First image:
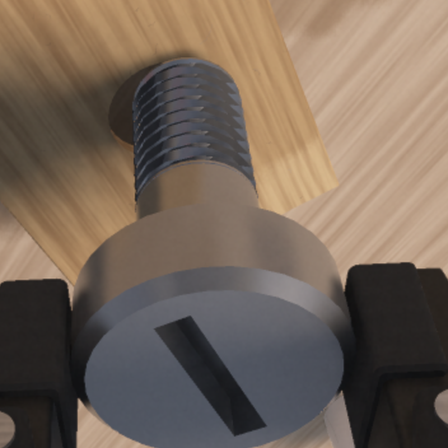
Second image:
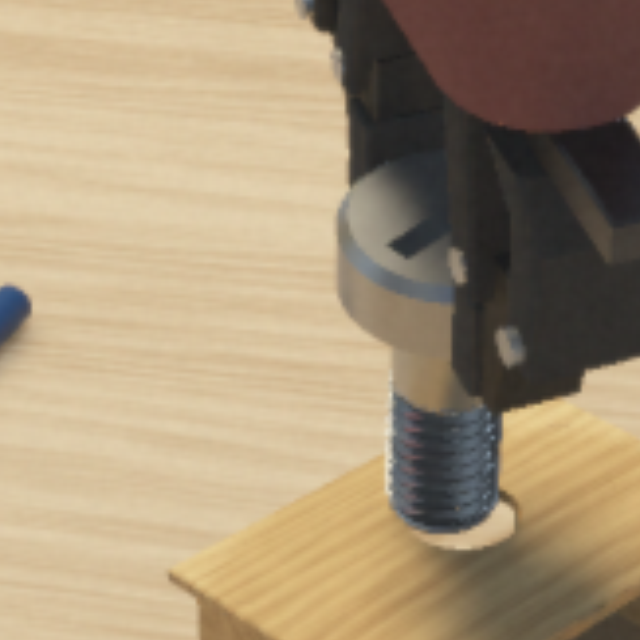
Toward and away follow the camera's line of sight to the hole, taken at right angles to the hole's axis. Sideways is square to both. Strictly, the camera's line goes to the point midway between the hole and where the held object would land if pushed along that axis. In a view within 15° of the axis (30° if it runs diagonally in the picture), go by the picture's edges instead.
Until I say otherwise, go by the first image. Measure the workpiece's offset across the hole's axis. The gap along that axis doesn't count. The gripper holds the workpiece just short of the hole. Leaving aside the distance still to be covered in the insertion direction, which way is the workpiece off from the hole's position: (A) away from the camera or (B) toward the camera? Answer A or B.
B
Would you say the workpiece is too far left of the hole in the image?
No
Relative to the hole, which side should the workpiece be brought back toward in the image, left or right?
Left
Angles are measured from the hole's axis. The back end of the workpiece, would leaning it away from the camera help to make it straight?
Yes
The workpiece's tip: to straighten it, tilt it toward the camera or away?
Toward, by 6°.
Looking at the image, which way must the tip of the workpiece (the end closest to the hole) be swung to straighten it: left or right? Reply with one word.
left
